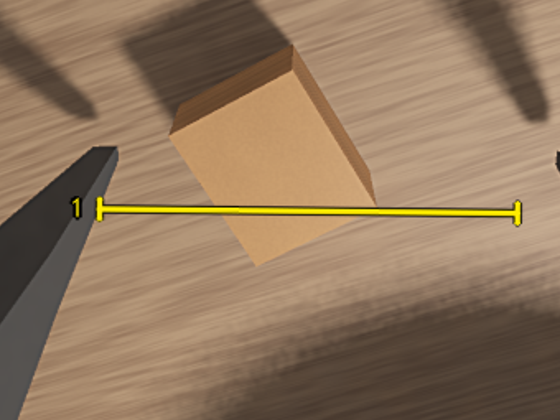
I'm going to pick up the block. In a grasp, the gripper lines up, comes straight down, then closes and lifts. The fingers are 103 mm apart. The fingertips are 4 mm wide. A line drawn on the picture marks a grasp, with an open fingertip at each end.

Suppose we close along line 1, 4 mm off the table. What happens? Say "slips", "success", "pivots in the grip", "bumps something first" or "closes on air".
slips
